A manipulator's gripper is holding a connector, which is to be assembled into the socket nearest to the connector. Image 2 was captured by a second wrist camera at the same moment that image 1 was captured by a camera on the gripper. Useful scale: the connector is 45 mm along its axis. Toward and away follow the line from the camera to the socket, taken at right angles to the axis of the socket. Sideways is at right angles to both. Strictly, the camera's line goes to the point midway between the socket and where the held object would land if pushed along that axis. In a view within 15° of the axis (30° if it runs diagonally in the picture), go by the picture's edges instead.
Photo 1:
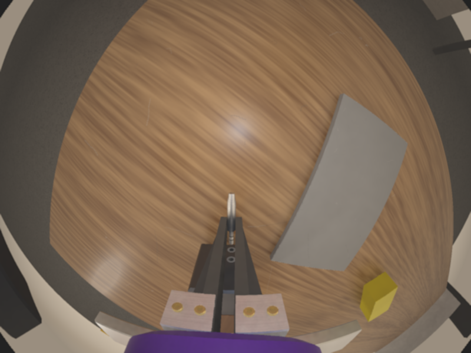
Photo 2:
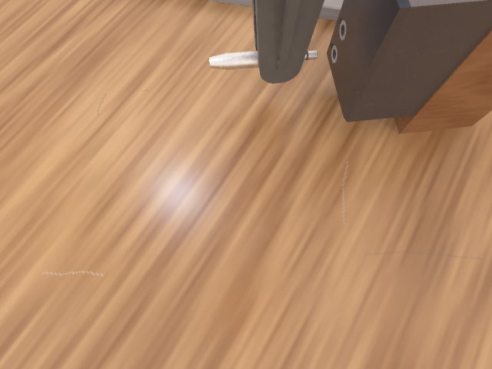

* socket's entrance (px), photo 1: (231, 249)
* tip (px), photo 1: (231, 243)
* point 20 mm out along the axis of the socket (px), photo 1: (231, 230)
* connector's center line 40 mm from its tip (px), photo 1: (231, 199)
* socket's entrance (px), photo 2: (334, 54)
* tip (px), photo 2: (317, 54)
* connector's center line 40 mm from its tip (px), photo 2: (222, 61)
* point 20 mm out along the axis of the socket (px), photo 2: (287, 58)
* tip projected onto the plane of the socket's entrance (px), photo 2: (335, 53)
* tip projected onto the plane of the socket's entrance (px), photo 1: (231, 250)
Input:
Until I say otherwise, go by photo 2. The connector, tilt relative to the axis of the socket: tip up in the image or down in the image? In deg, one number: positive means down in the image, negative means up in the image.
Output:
1.0
